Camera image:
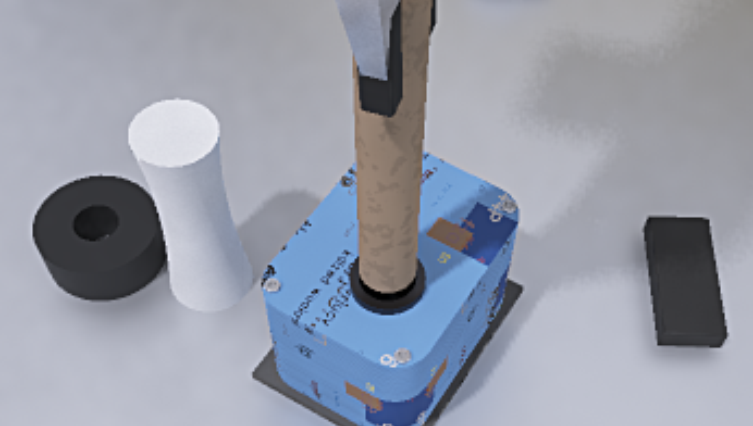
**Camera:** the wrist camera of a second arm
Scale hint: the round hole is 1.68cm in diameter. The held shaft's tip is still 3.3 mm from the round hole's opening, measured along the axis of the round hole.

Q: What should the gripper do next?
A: It's lined up and straight, so guide it straight in.
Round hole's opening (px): (387, 276)
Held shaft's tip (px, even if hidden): (387, 270)
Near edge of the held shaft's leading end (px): (387, 291)
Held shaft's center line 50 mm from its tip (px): (389, 153)
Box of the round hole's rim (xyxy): [358, 253, 416, 301]
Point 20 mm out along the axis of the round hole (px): (388, 235)
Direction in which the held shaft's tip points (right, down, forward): [-0.06, 0.49, 0.87]
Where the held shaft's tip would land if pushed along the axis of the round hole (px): (387, 276)
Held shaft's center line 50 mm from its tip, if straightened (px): (389, 153)
